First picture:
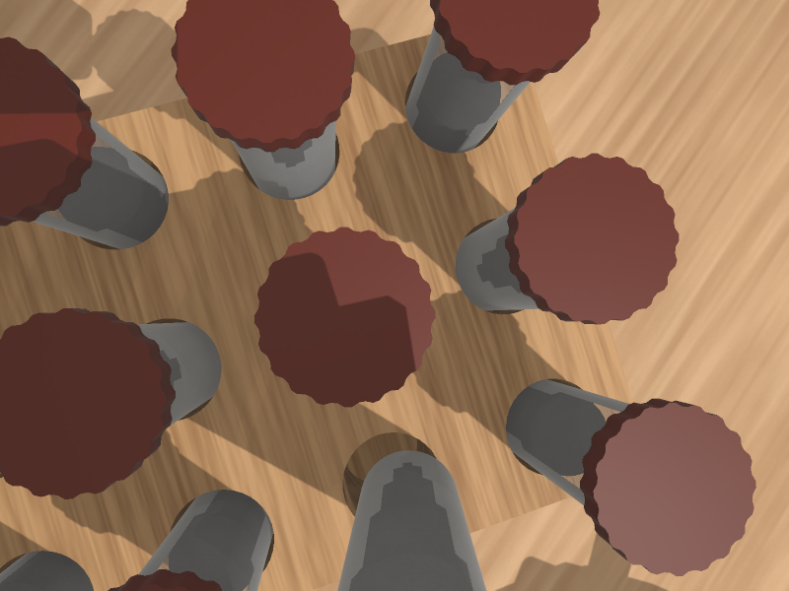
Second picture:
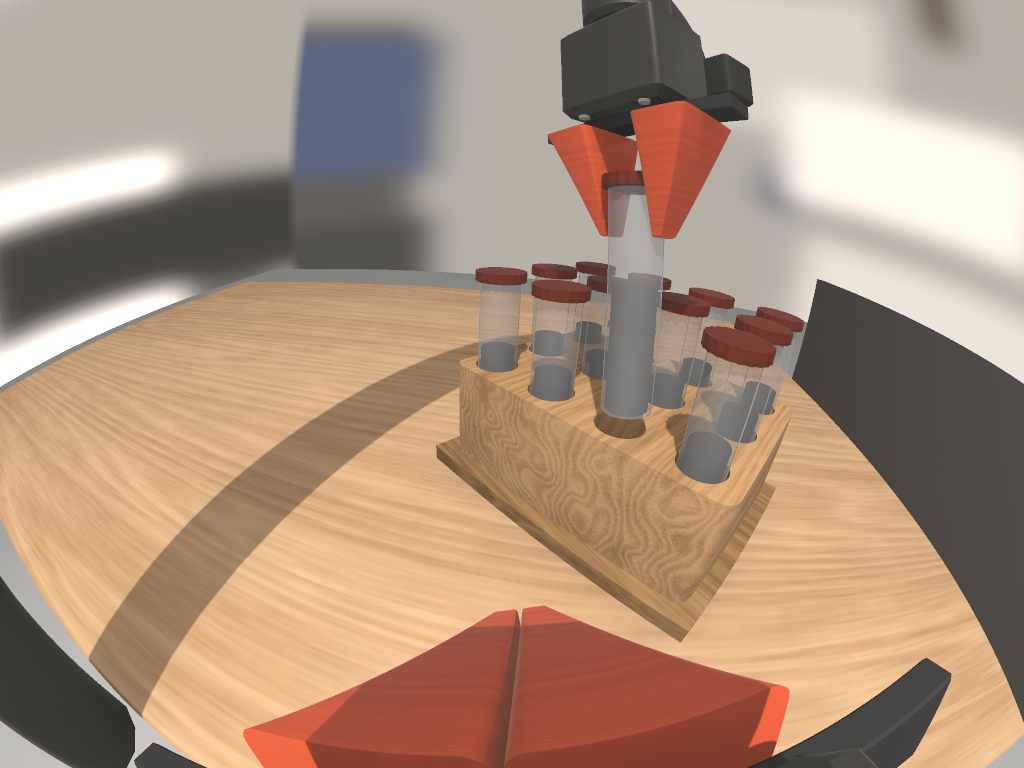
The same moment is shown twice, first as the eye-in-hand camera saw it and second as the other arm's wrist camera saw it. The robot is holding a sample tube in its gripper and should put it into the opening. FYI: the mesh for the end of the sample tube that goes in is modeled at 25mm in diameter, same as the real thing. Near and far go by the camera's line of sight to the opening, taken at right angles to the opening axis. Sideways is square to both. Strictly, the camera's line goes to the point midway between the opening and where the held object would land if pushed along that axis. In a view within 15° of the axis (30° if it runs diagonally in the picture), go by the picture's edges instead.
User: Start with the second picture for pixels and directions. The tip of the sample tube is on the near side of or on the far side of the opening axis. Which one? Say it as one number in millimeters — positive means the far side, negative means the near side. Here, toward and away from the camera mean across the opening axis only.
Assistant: -3.3
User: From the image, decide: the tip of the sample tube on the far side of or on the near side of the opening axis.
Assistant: Near side
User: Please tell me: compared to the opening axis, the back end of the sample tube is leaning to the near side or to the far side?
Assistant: Far side
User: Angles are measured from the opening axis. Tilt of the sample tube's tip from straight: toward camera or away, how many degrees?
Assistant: Toward, 4°
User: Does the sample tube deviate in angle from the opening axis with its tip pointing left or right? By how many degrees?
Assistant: 5° right
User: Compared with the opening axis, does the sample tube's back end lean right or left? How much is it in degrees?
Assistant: 5° left
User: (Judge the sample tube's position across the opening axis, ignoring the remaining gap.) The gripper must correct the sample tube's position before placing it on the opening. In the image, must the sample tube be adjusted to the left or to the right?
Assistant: To the left
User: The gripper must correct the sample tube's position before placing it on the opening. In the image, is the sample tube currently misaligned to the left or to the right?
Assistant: To the right
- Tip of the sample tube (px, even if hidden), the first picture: (409, 498)
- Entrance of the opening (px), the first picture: (392, 482)
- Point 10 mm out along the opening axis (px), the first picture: (396, 493)
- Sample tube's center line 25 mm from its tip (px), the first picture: (410, 534)
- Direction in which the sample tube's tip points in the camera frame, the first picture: [0.02, 0.02, 1.00]
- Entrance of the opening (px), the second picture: (620, 424)
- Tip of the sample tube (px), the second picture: (625, 410)
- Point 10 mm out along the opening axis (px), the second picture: (623, 406)
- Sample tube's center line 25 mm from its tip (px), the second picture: (630, 361)
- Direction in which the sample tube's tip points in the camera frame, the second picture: [0.01, 0.94, 0.33]
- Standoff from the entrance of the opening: 9.8 mm
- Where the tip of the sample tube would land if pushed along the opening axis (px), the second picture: (621, 427)
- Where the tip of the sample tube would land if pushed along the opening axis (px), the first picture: (404, 487)
